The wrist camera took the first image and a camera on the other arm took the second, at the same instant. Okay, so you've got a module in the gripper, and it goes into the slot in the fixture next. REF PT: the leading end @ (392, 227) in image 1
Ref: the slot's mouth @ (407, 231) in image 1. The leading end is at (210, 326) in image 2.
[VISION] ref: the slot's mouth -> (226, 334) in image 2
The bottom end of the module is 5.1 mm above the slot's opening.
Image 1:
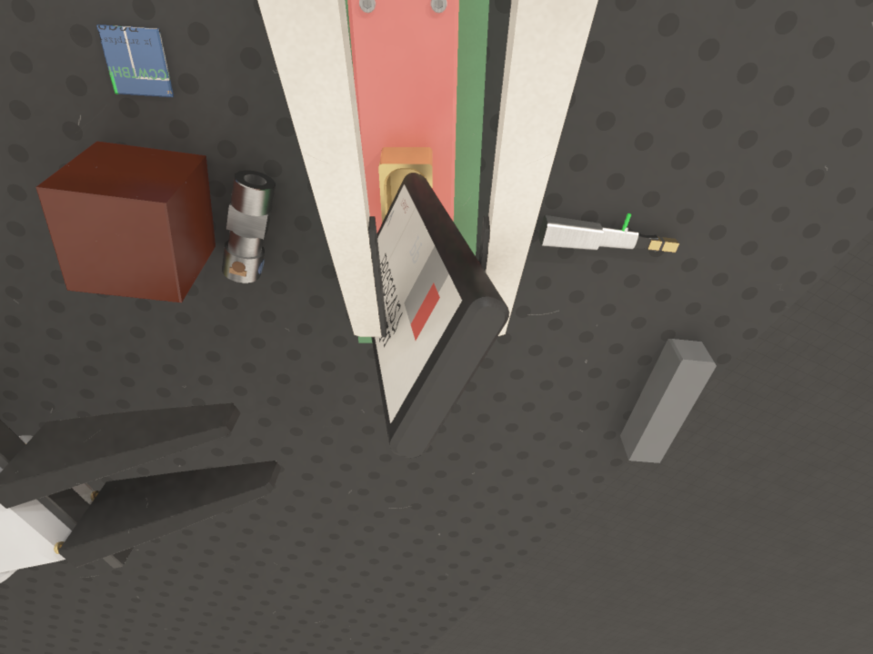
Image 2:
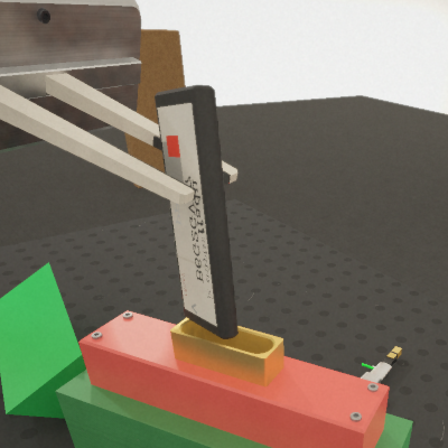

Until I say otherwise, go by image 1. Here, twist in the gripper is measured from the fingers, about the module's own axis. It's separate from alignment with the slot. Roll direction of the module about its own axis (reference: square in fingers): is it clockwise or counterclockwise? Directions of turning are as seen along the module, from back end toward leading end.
clockwise
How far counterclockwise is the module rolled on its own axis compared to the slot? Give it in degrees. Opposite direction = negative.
-29
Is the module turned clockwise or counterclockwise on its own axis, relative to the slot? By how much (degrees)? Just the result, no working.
29° clockwise
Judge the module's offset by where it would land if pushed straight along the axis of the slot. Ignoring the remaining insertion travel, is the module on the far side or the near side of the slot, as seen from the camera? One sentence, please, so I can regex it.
It is on the near side.
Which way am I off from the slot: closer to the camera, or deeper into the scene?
Closer to the camera.
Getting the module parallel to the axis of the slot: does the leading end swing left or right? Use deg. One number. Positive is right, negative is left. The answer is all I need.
9
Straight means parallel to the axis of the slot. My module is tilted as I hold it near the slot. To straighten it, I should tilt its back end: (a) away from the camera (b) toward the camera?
a
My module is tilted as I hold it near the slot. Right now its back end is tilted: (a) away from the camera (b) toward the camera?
b
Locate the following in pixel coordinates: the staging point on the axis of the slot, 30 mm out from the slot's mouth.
(404, 283)
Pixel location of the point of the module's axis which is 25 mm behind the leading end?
(403, 258)
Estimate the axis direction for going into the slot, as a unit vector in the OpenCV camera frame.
[-0.01, -0.61, 0.79]
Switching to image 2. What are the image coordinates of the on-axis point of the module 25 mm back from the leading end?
(203, 265)
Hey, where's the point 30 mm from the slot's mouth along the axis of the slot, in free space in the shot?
(220, 268)
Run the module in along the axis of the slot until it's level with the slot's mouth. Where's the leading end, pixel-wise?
(211, 337)
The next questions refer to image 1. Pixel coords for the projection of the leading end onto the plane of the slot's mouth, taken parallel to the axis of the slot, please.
(393, 219)
